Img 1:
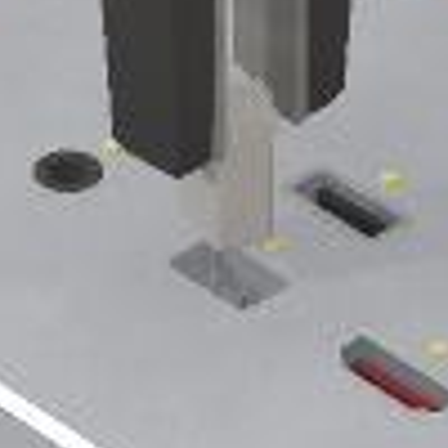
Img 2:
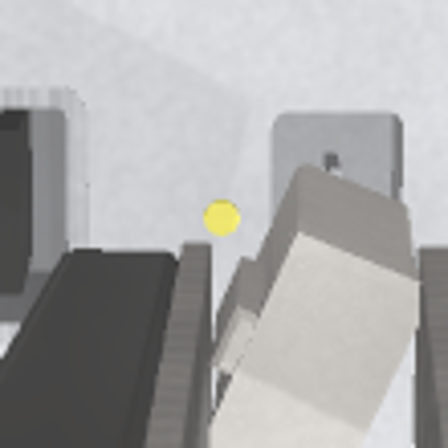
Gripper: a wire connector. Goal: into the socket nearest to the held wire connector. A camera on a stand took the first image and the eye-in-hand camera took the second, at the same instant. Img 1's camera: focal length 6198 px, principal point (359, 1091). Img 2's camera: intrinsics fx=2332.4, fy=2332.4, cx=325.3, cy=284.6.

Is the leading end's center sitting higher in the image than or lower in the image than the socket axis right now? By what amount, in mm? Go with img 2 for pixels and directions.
2 mm lower
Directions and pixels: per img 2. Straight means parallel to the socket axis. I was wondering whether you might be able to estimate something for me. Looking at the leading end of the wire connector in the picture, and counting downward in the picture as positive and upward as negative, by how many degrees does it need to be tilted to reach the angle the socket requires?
+4.2°
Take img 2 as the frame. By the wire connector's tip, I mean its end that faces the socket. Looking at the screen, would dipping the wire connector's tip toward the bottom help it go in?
Yes
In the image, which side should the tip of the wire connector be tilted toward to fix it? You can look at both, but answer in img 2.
Left
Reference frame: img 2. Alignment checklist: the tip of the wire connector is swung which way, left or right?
right
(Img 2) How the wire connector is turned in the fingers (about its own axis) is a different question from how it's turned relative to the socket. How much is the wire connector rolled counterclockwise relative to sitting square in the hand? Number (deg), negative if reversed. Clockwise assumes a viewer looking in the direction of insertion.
-22.6
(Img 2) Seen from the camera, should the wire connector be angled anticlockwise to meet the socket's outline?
Yes
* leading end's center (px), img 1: (224, 221)
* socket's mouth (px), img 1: (228, 272)
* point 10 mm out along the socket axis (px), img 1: (229, 195)
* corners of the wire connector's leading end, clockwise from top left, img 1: (175, 201), (234, 190), (274, 242), (215, 254)
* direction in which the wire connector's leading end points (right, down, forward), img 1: [-0.01, 0.78, 0.63]
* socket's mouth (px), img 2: (336, 216)
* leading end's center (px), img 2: (315, 273)
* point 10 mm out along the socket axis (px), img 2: (349, 259)
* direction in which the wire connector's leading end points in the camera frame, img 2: [0.00, -0.33, 0.95]
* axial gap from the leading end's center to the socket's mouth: 5 mm
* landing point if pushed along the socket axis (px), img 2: (310, 252)
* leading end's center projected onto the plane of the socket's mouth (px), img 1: (224, 258)
